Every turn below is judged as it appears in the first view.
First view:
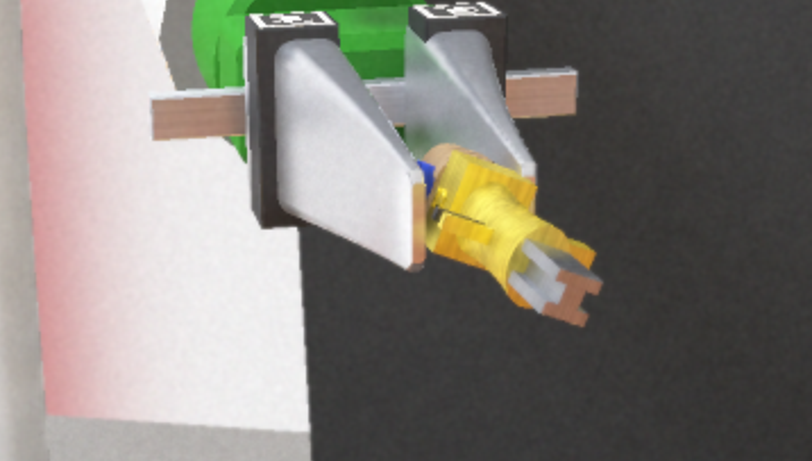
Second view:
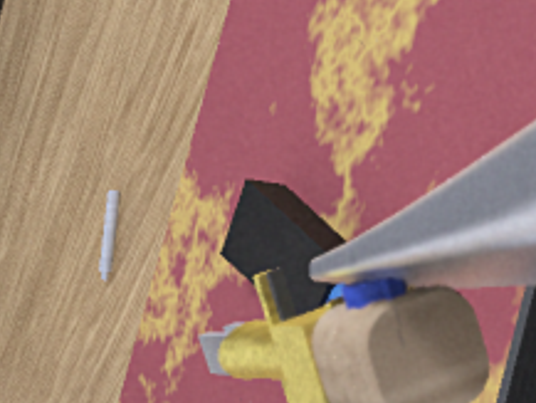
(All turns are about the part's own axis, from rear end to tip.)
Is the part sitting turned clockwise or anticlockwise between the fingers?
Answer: Clockwise

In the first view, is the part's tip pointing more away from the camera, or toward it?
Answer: Toward
